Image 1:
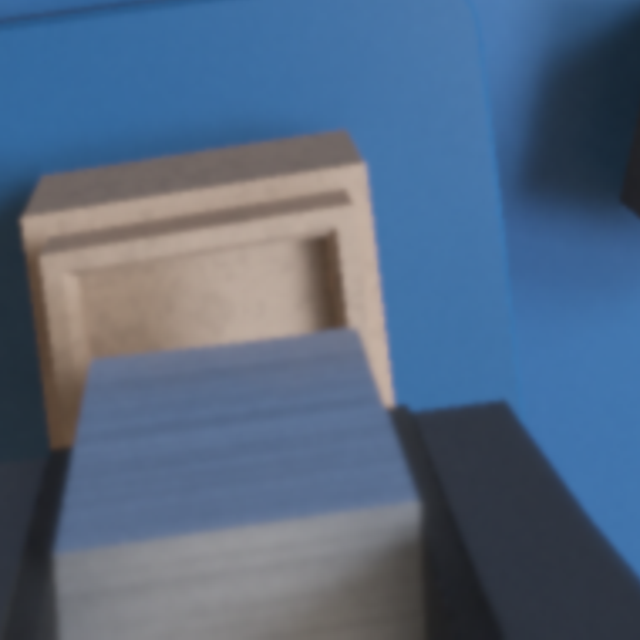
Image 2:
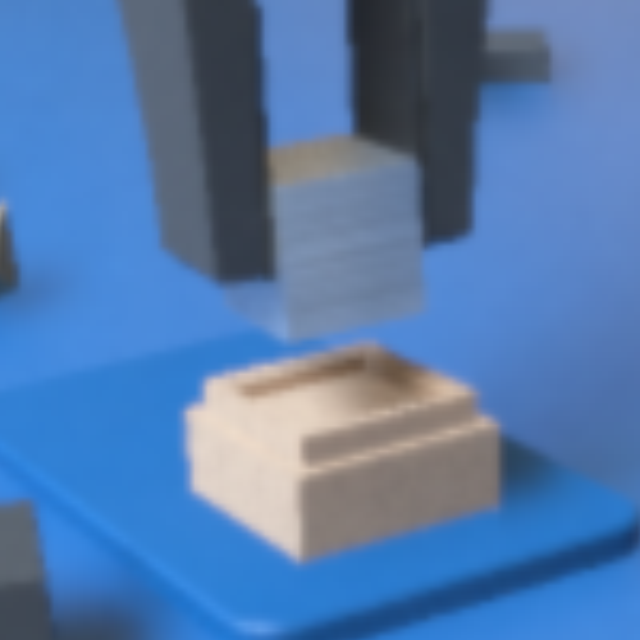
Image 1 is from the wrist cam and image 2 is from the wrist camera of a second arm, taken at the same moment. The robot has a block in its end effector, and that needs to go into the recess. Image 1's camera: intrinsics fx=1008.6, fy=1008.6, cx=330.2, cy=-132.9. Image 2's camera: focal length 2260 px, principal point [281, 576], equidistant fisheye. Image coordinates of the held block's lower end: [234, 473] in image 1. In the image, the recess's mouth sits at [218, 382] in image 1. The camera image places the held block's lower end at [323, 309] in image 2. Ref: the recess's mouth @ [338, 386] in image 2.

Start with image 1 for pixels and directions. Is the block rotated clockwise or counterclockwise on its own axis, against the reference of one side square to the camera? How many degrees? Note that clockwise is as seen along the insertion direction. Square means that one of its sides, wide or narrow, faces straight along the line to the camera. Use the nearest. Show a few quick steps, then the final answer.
Across its leading end, its midline runs from [98, 491] to [364, 454]
Square to the camera, that would run from [99, 494] to [364, 452]
So it's rolled about 1° clockwise
So: 1° clockwise
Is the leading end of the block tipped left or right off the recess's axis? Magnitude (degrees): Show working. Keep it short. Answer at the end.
Leading end at [234, 473]
10 mm back along its center line: [240, 566]
If it were straight, that would be at [239, 564]
The difference has a component of 1.5 px right
At about 15.28 px/mm, that's 1.5 / 15.28 = 0.1 mm
Its back end leans asin(0.1 / 10) = 1° that way, so its leading end points left
So: 1° left
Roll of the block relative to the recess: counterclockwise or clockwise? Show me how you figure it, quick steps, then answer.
Across its leading end, its midline runs from [98, 491] to [364, 454]
Matched to the recess, that would run from [99, 500] to [363, 446]
So it's rolled about 4° clockwise
So: Clockwise
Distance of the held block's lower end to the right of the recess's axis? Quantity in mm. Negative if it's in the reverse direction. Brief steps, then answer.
Leading end at [234, 473], recess at [218, 382]
Gap along the axis ≈ 10.8 mm
Pushed straight in, it lands at [229, 397]
Its miss has a component of 10.3 px right
Scale that way ≈ 11.68 px/mm
Offset = 10.3 / 11.68 = 0.9 mm
So: 0.9
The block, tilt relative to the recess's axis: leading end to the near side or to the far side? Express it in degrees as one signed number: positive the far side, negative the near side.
-1
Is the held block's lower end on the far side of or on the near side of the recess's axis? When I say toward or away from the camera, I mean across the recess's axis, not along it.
Far side
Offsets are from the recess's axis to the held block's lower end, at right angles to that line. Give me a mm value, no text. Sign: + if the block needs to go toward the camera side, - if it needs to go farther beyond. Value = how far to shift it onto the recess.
1.4
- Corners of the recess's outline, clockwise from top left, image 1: [75, 281], [327, 238], [356, 480], [106, 530]
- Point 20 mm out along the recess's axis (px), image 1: [224, 538]
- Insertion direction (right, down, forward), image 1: [-0.13, -0.01, 0.99]
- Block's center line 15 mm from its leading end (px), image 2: [315, 201]
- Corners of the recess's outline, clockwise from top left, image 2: [229, 382], [365, 348], [449, 391], [308, 427]
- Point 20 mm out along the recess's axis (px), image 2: [330, 244]
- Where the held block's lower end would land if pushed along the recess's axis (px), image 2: [327, 384]
